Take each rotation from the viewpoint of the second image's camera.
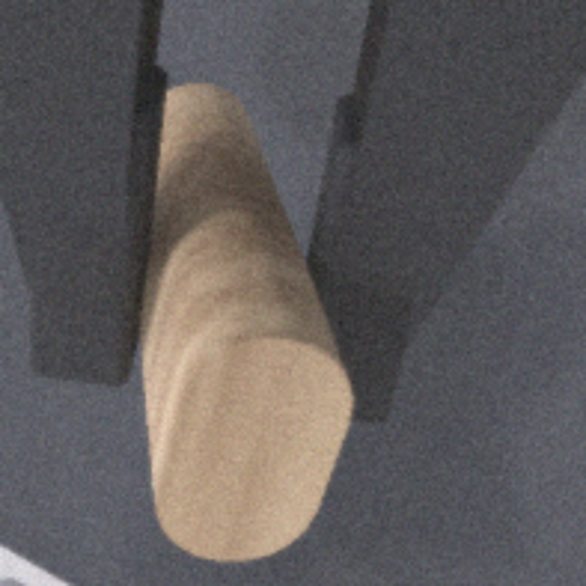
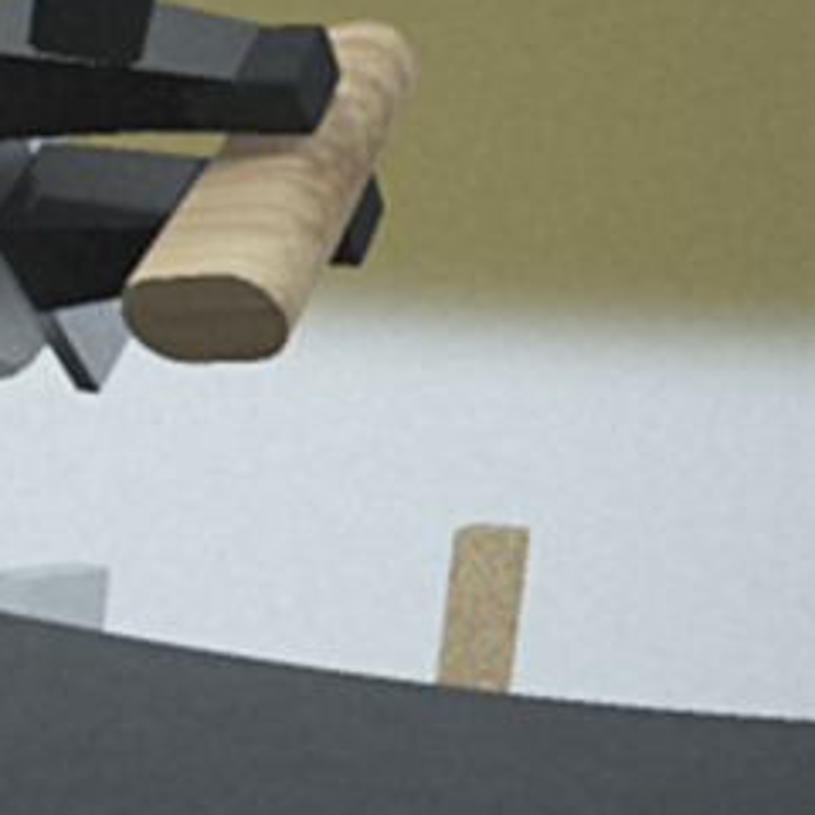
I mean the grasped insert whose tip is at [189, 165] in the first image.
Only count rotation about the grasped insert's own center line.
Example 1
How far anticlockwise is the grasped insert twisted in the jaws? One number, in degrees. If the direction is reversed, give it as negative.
+6.1

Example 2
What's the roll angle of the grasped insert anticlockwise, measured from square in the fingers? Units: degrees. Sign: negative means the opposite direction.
+6.1
